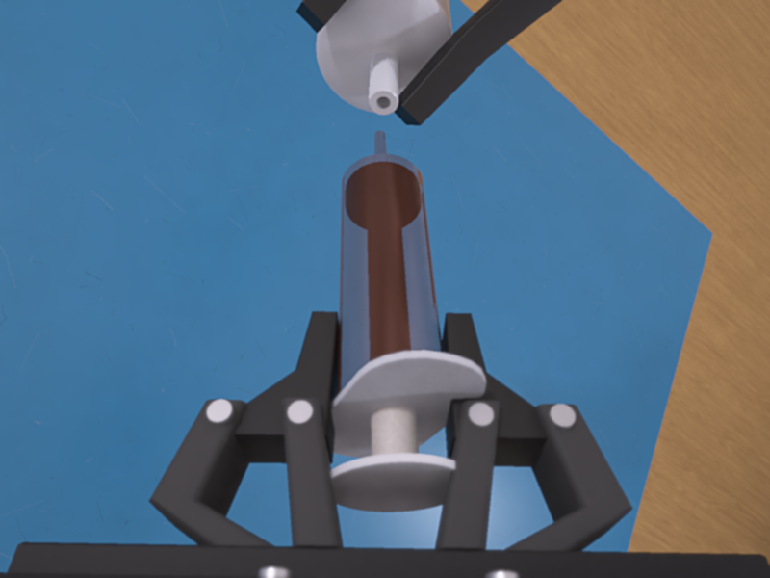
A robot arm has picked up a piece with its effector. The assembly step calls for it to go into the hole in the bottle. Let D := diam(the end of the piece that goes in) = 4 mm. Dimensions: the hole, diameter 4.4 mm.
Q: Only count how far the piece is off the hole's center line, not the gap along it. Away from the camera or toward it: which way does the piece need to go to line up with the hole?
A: toward
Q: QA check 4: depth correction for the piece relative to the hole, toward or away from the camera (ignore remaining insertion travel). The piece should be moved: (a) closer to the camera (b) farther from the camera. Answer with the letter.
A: a
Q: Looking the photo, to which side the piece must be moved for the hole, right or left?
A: Right
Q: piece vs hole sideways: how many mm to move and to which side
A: 0.8 mm, right
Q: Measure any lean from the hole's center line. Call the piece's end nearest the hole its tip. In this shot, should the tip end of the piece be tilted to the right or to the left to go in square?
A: It should be tilted to the right.
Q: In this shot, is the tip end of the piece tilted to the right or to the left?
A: It's tilted to the left.
